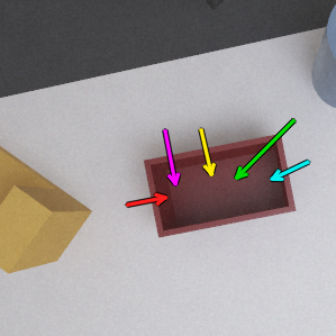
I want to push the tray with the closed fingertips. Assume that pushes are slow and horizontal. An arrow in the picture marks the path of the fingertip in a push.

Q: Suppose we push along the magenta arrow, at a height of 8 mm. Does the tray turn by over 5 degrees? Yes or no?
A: Yes
